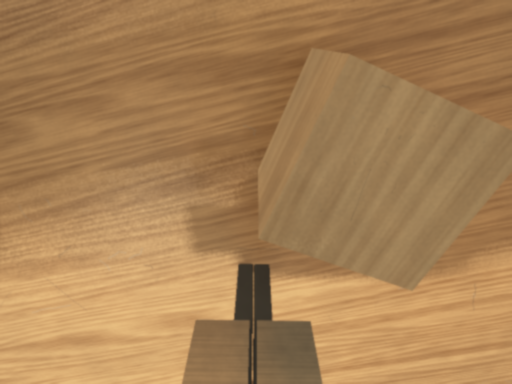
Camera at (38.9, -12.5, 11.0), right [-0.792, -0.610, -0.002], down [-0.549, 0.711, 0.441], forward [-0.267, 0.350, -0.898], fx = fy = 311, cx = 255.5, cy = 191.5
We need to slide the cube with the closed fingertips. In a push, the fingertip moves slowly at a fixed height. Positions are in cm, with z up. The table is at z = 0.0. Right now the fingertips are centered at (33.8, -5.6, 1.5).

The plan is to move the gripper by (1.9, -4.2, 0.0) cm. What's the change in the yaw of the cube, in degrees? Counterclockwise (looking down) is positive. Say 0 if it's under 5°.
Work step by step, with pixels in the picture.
The push goes from (253, 282) to (285, 178).
In the picture, it goes mostly up.
The center of mass is at (358, 159). Projected to the push's height, it's at (351, 151).
The push's line passes left of the center of mass.
Pushing up, left of the center of mass, turns it clockwise.
Answer: -12
